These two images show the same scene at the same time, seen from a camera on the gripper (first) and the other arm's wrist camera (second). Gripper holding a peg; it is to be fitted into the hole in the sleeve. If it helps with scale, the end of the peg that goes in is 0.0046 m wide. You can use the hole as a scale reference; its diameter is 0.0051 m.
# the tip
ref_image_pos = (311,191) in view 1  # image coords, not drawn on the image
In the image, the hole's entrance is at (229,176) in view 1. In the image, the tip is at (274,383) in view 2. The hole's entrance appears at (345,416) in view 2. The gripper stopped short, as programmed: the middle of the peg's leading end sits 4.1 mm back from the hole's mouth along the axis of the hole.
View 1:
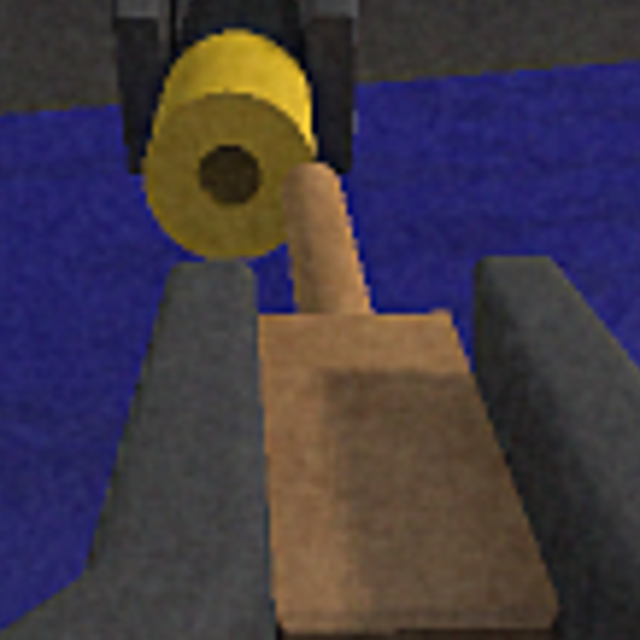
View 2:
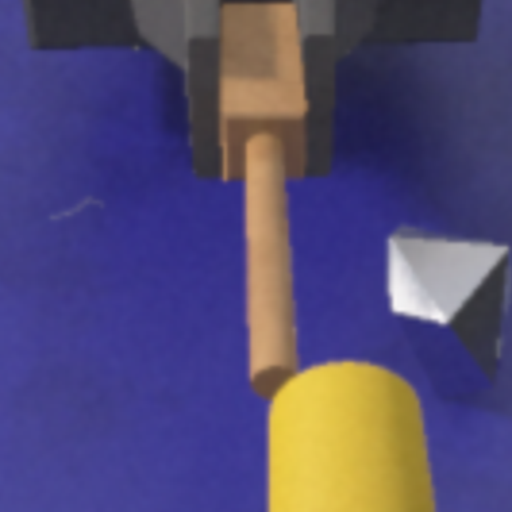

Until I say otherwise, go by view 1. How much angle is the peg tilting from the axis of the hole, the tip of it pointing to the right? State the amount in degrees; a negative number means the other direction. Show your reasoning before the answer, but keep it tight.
Tip at (311,191)
50 mm back along its center line: (371,510)
If it were straight, that would be at (334,526)
The difference has a component of 37.4 px to the right
At about 21.7 px/mm, that's 37.4 / 21.7 = 1.7 mm
Its back end leans asin(1.7 / 50) = 2° that way, so its tip points to the left
Answer: -2

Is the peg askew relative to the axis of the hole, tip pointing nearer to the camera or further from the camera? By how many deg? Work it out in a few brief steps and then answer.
If it were straight, the peg would be seen about 17° from end-on
It's seen about 17° from end-on
Its back end leans 17 - 17 = 0°
Answer: 0 deg

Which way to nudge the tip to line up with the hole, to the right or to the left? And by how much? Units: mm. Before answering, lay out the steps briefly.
Tip at (311,191), hole at (229,176)
Gap along the axis ≈ 4.1 mm
Pushed straight in, it lands at (310,175)
Its miss has a component of 80.8 px to the right
Scale that way ≈ 12.65 px/mm
Offset = 80.8 / 12.65 = 6.4 mm
Answer: Left, 6.4 mm

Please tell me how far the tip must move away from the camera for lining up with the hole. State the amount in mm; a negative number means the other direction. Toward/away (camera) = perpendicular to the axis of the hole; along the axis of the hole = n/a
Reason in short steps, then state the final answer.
View 1: tip at (311,191), hole at (229,176)
View 2: tip at (274,383), hole at (345,416)
Let g be the gap along the axis, d the offset away from view 1's camera, and s the offset to the right in view 1
s ≈ 6.4 mm
In view 1 it looks 0.5 mm out along the axis: 0.29 g + 0.95 d - 0.08 s = 0.5
In view 2 it looks 3.4 mm out along the axis: 0.74 g - 0.67 d + 0.04 s = 3.4
Solving: g = 4.1 mm, d = -0.2 mm
Answer: 0.2

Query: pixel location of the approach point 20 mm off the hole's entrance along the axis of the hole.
(220,265)

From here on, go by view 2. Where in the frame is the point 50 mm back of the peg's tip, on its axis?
(261,99)

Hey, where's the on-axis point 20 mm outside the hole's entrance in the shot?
(335,272)

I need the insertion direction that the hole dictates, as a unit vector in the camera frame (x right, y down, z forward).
[0.00, 0.56, -0.83]

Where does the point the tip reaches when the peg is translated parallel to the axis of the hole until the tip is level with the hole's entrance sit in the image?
(274,416)
